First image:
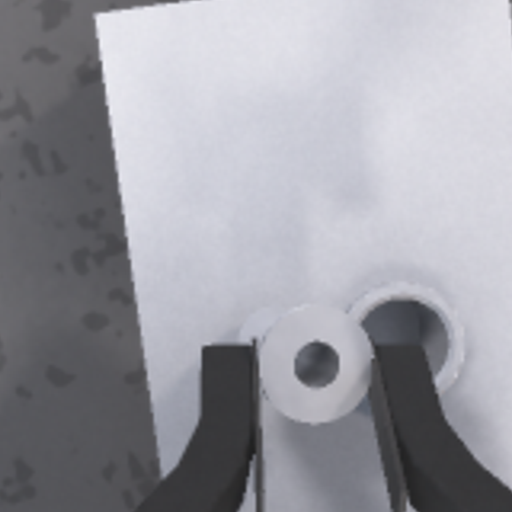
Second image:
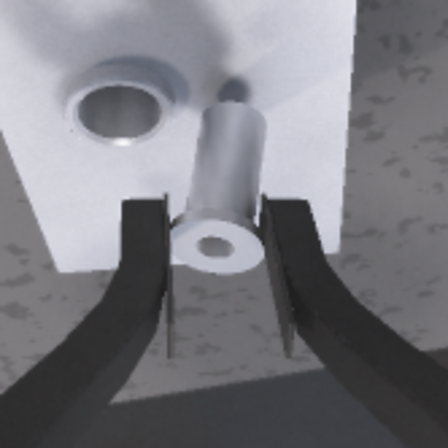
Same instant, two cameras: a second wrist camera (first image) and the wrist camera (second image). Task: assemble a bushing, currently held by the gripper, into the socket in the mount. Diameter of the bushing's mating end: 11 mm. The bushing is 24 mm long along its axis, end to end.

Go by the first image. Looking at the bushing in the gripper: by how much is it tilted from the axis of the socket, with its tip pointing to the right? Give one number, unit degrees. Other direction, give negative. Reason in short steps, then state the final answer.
Tip at (274, 343)
20 mm back along its center line: (308, 360)
If it were straight, that would be at (281, 360)
The difference has a component of 27.2 px to the right
At about 7.79 px/mm, that's 27.2 / 7.79 = 3.5 mm
Its rear end leans asin(3.5 / 20) = 10° that way, so its tip points to the left
Final answer: -10
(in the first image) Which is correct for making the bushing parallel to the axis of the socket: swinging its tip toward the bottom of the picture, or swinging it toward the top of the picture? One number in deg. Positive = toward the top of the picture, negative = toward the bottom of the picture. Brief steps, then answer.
Tip at (274, 343)
20 mm back along its center line: (308, 360)
If it were straight, that would be at (281, 360)
The difference has a component of 0.6 px toward the bottom of the picture
At about 7.73 px/mm, that's 0.6 / 7.73 = 0.1 mm
Its rear end leans asin(0.1 / 20) = 0° that way
Final answer: 0
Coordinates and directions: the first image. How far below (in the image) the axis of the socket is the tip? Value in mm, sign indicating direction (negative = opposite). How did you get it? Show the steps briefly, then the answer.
Tip at (274, 343), socket at (402, 346)
Gap along the axis ≈ 1.1 mm
Pushed straight in, it lands at (274, 342)
Its miss has a component of 3.6 px toward the top of the picture
Scale that way ≈ 6.76 px/mm
Offset = 3.6 / 6.76 = 0.5 mm
Final answer: -0.5
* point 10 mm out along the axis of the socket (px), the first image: (413, 354)
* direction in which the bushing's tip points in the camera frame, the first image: [-0.17, -0.12, 0.98]
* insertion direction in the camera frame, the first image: [0.00, -0.12, 0.99]
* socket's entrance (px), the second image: (119, 116)
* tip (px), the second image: (233, 123)
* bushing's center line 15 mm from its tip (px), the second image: (222, 196)
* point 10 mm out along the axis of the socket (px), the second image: (118, 165)
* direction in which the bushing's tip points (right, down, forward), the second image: [0.17, -0.81, 0.56]
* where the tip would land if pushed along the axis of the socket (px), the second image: (233, 118)
